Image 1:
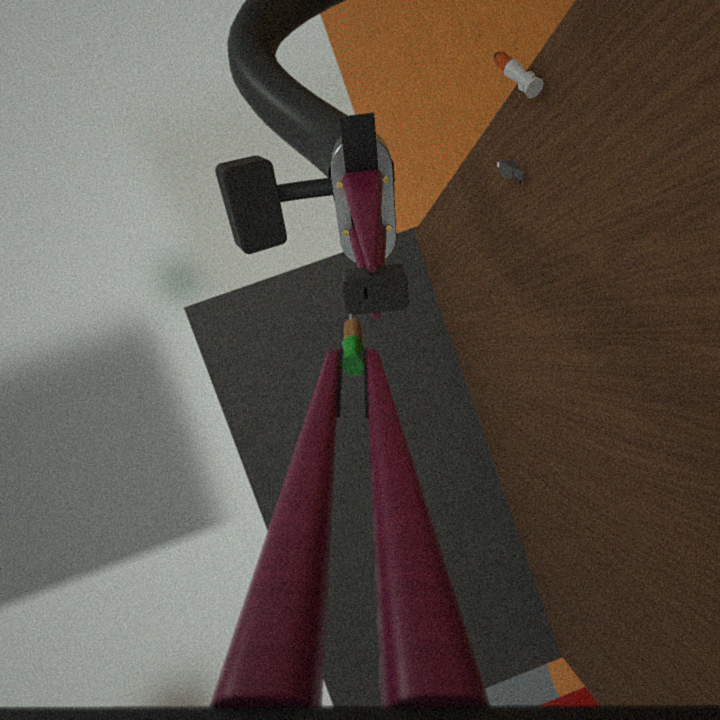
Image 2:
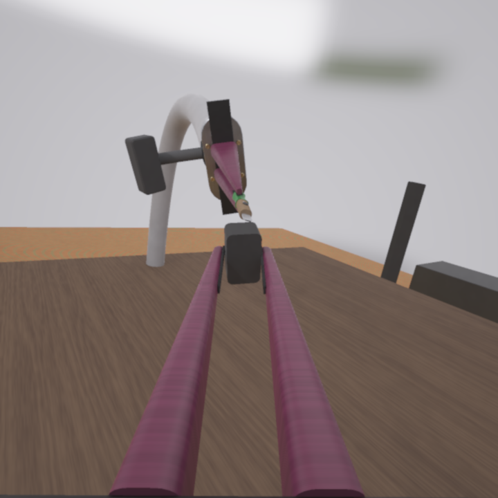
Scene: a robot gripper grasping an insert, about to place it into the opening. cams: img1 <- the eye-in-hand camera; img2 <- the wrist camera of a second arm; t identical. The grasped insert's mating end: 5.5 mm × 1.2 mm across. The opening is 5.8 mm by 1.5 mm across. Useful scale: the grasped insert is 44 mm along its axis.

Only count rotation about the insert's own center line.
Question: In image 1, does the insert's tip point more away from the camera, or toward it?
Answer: away

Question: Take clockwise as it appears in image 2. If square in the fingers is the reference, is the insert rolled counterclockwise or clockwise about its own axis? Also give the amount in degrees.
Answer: clockwise, 25°

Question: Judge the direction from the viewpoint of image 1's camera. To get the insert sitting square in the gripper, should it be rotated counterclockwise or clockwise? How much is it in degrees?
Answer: clockwise, 25°

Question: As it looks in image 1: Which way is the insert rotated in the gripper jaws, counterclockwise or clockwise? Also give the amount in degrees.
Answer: counterclockwise, 25°

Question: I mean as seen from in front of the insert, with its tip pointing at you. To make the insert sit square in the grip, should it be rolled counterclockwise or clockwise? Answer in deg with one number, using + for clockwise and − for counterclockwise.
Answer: -25
